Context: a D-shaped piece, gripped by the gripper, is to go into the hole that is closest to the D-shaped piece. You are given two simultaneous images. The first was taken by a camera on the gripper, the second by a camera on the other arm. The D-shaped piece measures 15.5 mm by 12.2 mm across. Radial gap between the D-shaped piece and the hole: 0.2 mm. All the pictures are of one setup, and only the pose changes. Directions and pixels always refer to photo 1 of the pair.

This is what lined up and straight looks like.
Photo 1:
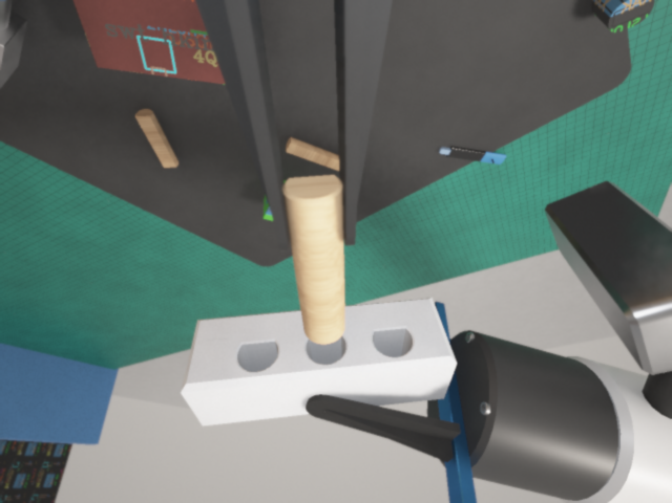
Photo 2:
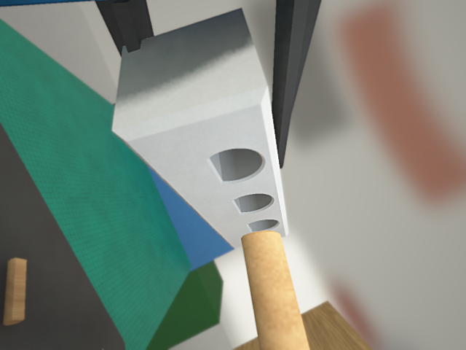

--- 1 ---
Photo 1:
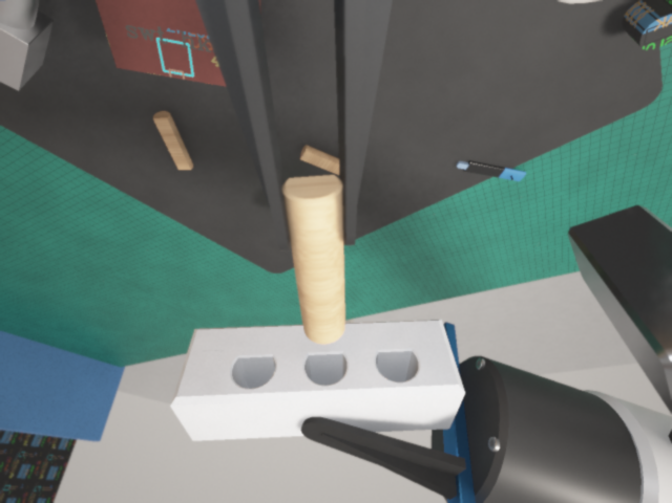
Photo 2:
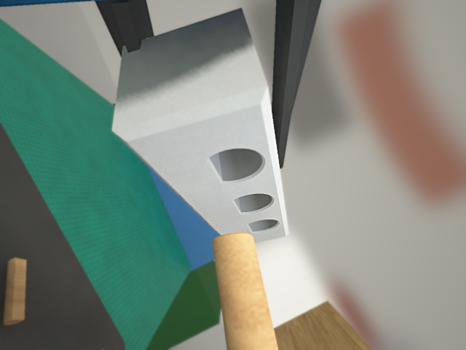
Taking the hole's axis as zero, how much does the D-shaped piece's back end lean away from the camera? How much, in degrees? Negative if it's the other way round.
-1
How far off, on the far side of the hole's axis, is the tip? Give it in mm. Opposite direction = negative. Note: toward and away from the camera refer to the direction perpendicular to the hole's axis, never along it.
+9.0
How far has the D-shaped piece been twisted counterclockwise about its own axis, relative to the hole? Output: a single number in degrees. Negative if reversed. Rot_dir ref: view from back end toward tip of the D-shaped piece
+3

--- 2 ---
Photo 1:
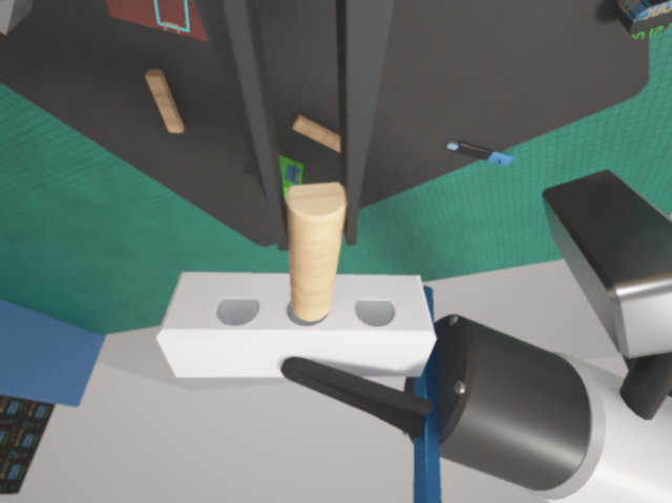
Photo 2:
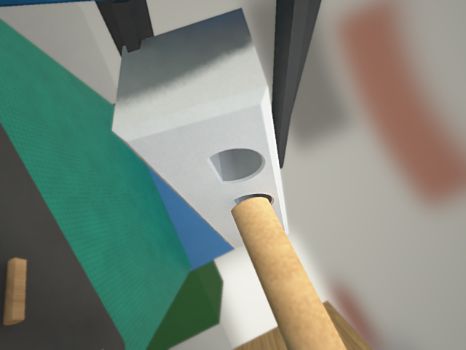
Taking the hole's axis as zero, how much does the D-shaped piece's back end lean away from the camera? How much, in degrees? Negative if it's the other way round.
-13
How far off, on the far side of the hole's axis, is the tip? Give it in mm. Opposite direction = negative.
+1.0
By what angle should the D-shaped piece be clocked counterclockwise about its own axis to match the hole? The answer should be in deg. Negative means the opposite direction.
-10
